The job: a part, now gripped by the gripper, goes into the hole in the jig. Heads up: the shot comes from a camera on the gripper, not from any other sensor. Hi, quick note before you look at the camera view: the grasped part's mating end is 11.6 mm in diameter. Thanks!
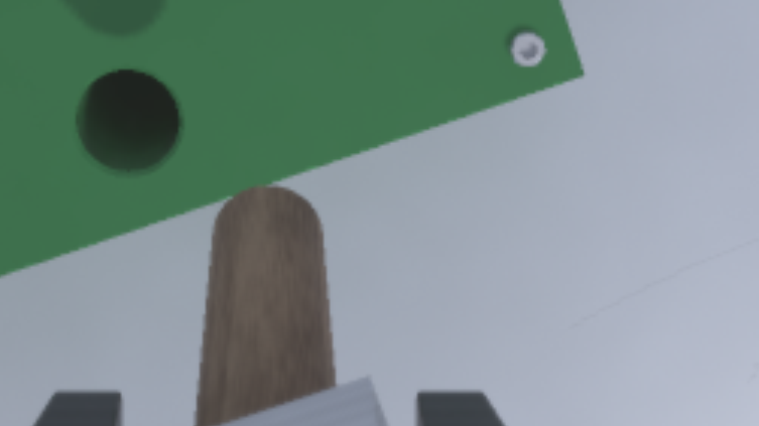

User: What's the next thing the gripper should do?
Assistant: Swing the part's tail end 4 degrees up in the image, pivoting on its tip. Move the part 18 mm left and 6 mm up in the image. Then guide it straight in.
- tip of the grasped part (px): (267, 238)
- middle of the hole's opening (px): (127, 121)
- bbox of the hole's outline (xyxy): [75, 70, 179, 172]
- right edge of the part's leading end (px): (323, 237)
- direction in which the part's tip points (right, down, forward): [0.00, -0.28, 0.96]
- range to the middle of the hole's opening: 21.0 cm
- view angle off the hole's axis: 13 degrees

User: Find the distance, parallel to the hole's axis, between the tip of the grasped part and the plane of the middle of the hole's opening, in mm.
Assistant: Can't tell exactly when looking along the axis: probably 14 to 36 mm. A look from the side would settle it.
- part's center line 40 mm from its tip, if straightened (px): (253, 365)
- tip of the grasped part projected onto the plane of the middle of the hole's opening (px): (274, 173)
